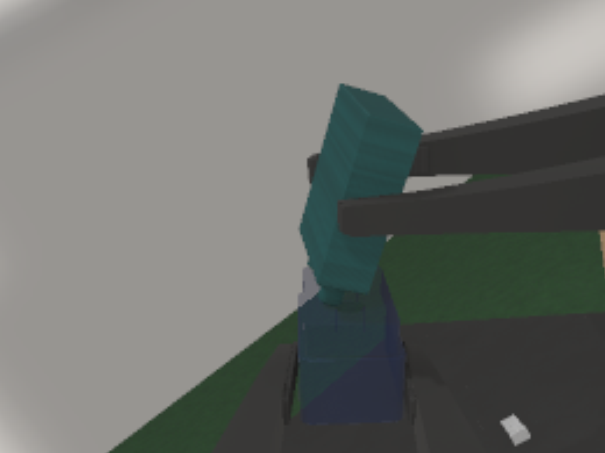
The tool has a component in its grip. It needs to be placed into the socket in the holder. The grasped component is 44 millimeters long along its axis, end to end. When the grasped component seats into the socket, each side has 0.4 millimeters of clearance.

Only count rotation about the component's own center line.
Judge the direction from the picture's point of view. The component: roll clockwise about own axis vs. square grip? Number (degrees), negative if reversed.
1
